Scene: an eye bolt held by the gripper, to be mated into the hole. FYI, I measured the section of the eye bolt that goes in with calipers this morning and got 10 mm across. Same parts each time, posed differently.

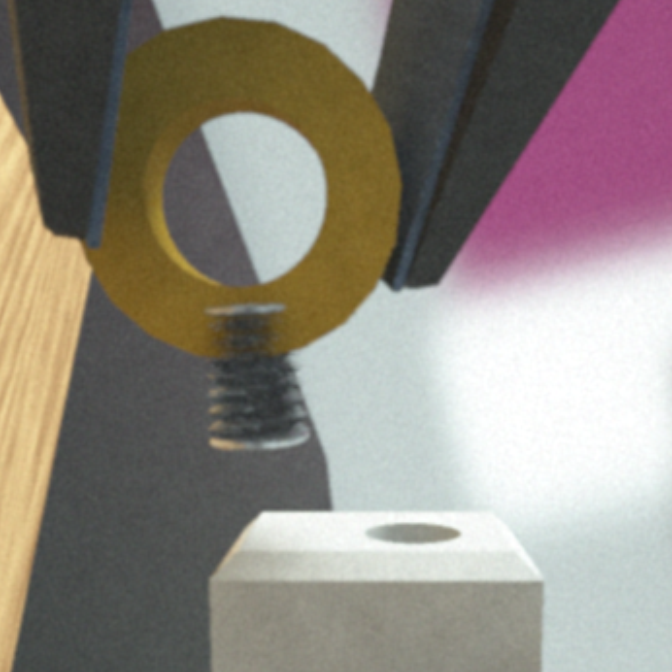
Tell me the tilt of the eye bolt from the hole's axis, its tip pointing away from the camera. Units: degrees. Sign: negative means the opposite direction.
1.4

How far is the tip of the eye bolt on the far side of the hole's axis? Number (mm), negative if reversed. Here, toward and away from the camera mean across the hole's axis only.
-3

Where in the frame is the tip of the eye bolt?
(260, 442)

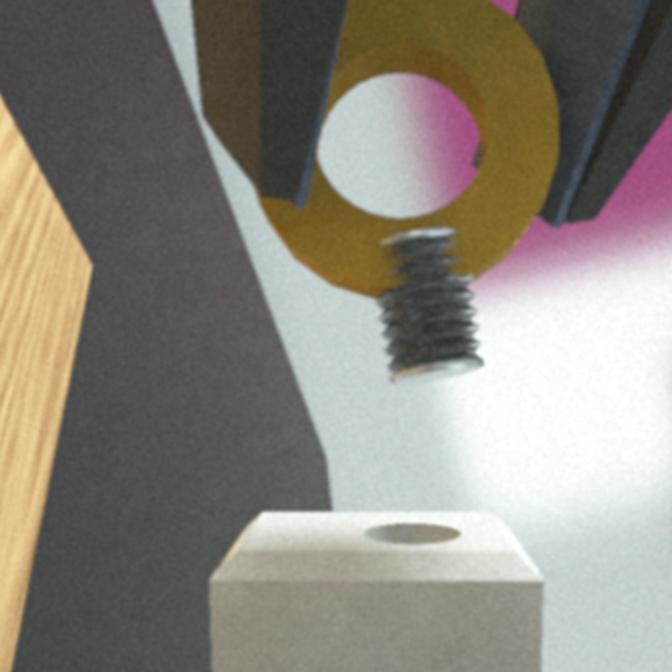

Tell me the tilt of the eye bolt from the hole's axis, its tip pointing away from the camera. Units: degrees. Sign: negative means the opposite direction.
-8.4

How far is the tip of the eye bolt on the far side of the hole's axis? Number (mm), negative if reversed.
-4

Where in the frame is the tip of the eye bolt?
(437, 375)

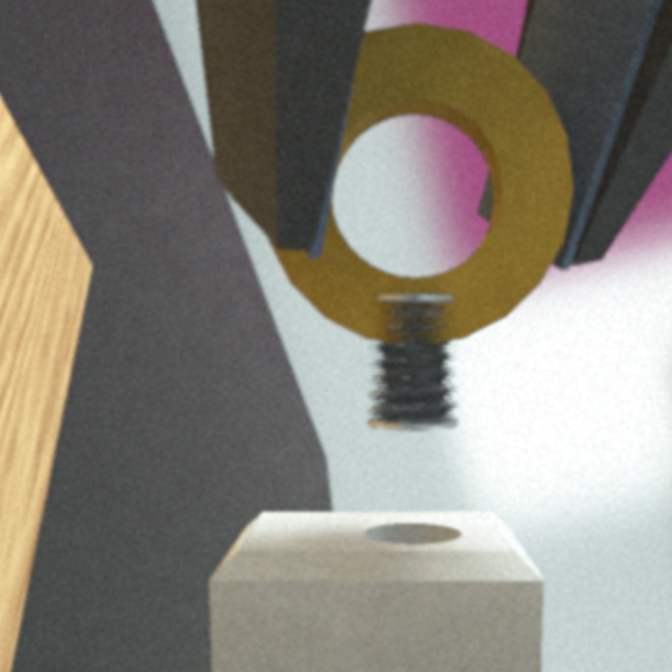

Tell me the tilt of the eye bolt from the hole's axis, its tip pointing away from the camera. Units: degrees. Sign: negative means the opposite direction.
0.0

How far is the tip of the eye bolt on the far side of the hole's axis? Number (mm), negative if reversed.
0

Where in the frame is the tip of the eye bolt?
(413, 426)

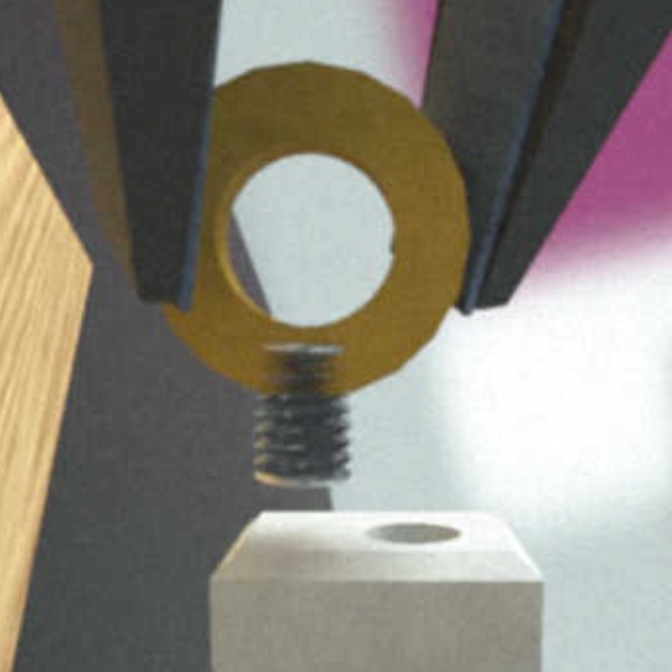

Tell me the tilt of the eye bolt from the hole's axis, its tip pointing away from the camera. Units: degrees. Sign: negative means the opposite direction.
0.3

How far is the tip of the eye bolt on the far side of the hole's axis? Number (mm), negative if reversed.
-4

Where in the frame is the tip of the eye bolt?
(303, 479)

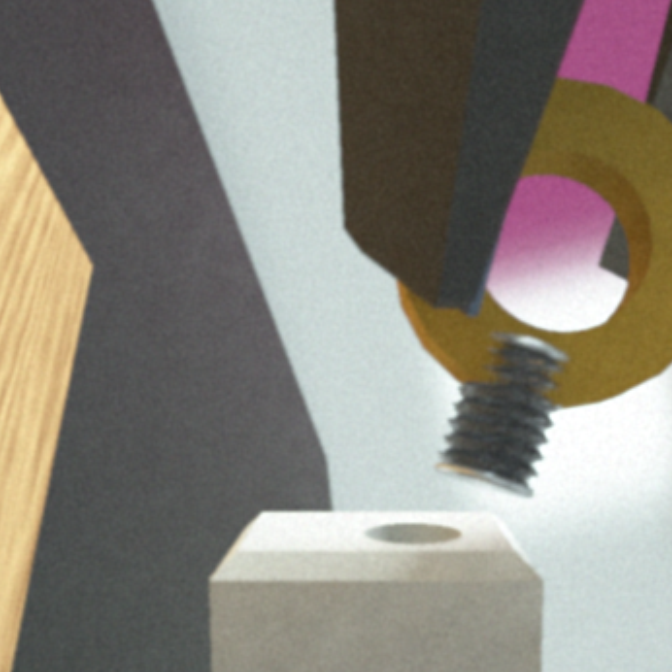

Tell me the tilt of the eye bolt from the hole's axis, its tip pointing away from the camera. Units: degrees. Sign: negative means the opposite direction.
-12.9

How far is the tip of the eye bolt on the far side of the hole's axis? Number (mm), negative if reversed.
-9

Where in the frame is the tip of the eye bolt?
(482, 485)

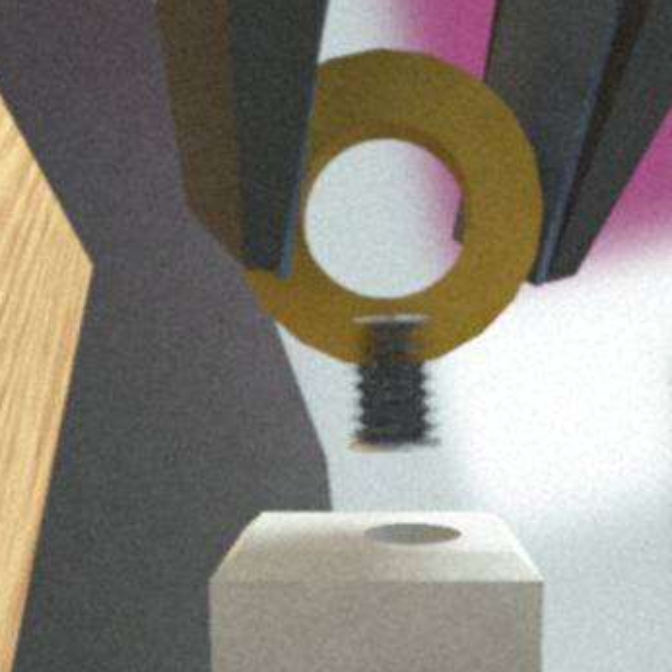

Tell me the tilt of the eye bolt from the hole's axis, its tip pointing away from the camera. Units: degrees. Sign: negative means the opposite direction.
-2.4

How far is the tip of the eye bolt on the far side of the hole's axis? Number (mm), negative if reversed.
-1

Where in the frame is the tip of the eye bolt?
(395, 448)

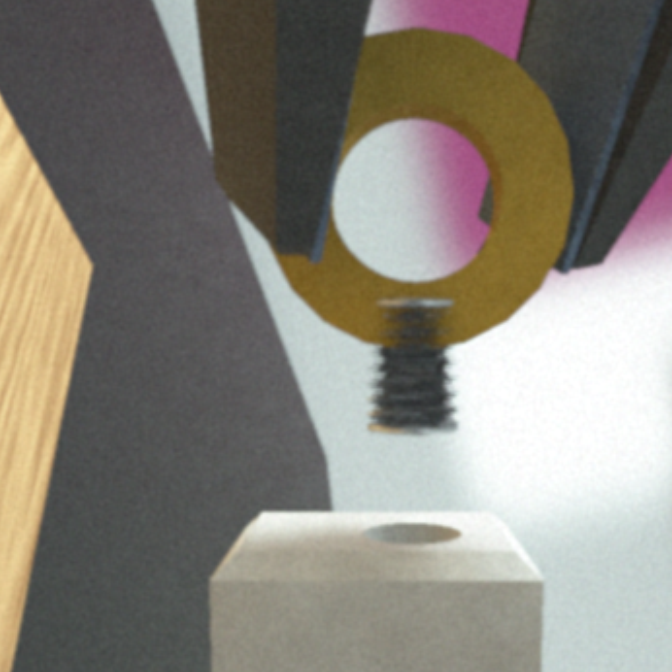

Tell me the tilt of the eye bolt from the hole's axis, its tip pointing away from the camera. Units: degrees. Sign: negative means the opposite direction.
0.2

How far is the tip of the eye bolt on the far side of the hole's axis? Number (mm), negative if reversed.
0

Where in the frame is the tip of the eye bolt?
(413, 430)

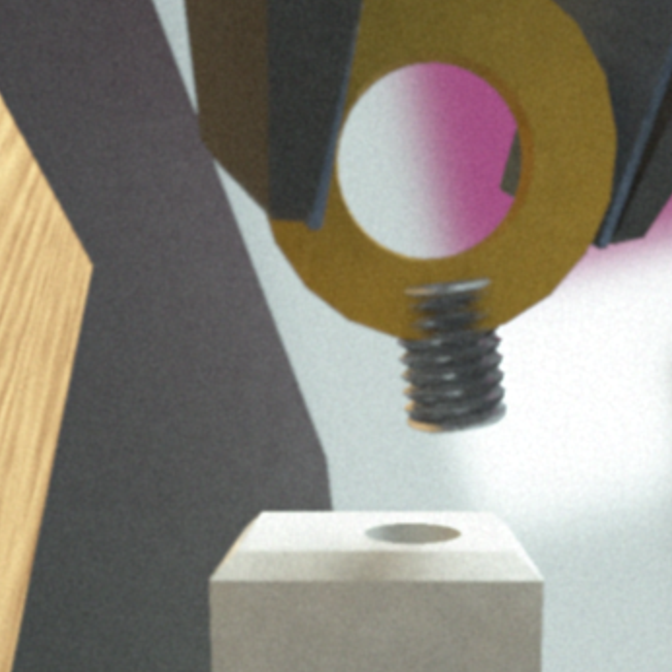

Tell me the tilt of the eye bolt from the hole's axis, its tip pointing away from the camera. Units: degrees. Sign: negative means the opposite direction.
10.1

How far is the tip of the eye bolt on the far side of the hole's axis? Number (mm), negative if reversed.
-7

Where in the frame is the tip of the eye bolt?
(457, 420)
